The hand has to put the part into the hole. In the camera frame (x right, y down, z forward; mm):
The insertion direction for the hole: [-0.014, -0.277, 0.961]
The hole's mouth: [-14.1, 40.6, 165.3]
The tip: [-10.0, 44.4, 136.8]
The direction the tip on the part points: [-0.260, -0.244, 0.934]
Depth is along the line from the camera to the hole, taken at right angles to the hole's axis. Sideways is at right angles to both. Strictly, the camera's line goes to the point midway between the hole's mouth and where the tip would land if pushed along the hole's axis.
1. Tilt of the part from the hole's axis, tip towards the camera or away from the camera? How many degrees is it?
3.2° away

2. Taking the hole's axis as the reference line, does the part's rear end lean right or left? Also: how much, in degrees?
14.0° right

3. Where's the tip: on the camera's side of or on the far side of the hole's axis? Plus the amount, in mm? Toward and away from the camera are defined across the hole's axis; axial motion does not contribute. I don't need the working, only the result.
4.7 mm to the camera's side

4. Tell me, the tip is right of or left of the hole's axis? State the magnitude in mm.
3.2 mm right
